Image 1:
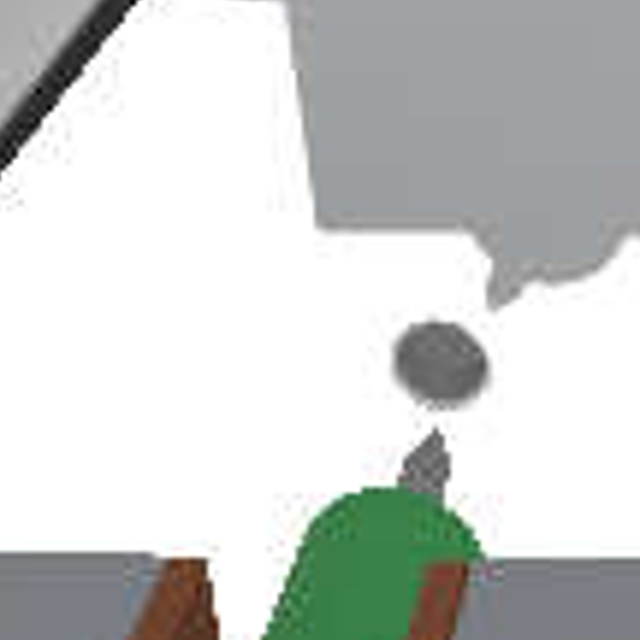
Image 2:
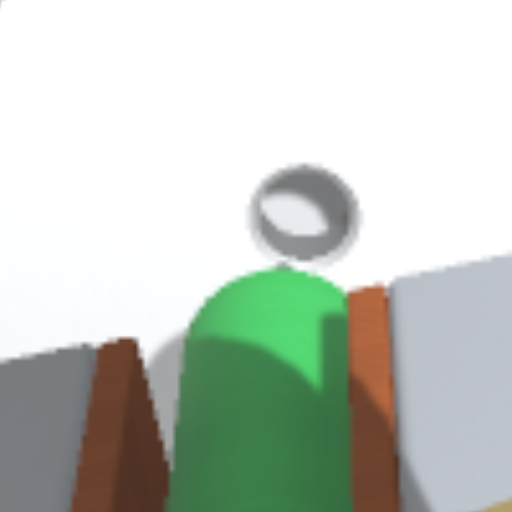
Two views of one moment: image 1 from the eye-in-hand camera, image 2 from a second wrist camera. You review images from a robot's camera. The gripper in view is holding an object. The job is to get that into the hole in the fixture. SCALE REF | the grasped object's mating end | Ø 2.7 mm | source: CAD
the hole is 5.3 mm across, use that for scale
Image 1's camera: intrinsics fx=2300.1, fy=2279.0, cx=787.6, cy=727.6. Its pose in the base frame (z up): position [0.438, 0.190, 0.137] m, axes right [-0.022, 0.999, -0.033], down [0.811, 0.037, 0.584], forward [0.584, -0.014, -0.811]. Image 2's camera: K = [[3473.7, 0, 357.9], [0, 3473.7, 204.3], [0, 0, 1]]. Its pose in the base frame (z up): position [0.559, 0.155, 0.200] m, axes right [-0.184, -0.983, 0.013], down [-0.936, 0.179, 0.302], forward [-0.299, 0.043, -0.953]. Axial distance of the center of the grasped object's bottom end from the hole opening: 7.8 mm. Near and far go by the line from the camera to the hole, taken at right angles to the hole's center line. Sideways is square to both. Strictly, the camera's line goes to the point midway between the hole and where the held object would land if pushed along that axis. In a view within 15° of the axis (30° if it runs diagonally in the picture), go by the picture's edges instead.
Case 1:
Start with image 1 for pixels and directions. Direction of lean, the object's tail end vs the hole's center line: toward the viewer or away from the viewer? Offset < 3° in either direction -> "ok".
ok

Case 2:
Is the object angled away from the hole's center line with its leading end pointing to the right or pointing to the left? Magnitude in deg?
0.0°

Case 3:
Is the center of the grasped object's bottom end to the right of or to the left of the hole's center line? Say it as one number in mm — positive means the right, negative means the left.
+1

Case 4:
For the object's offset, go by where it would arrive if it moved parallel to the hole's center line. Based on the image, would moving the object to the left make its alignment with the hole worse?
No

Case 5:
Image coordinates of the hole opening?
[440, 366]

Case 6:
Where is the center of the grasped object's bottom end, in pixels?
[439, 430]

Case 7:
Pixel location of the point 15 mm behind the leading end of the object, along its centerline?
[393, 569]

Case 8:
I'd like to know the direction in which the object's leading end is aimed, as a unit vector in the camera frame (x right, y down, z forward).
[0.03, -0.58, 0.81]

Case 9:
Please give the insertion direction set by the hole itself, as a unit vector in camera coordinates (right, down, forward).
[0.03, -0.58, 0.81]

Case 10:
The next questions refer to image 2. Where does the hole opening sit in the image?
[304, 218]

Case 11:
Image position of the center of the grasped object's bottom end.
[282, 265]

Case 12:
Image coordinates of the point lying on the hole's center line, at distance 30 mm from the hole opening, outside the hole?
[303, 410]

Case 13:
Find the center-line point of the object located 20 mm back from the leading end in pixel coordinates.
[279, 397]

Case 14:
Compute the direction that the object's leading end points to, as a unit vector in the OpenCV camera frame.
[-0.01, -0.30, 0.95]

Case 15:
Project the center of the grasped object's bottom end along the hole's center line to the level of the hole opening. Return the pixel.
[284, 221]

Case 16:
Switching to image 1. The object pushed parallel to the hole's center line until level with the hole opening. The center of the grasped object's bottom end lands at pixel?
[459, 367]
